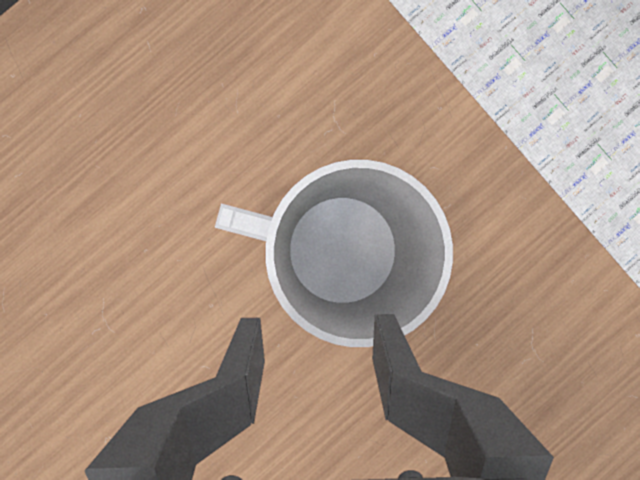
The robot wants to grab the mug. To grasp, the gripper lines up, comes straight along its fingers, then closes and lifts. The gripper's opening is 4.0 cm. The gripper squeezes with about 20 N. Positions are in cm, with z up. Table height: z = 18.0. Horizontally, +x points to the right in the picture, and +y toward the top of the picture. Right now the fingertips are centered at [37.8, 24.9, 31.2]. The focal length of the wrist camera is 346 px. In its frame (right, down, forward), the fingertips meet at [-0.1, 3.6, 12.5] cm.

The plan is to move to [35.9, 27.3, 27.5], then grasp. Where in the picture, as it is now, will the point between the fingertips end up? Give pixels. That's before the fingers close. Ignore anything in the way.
[278, 267]

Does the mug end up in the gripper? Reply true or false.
true

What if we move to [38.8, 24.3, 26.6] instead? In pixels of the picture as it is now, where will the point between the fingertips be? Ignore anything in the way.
[337, 326]

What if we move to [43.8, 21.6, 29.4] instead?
[463, 405]

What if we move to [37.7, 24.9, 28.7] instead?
[314, 323]

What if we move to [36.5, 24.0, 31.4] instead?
[280, 366]

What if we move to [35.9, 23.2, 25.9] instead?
[281, 344]

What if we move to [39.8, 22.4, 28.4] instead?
[363, 378]

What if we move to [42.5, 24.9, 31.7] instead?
[452, 342]
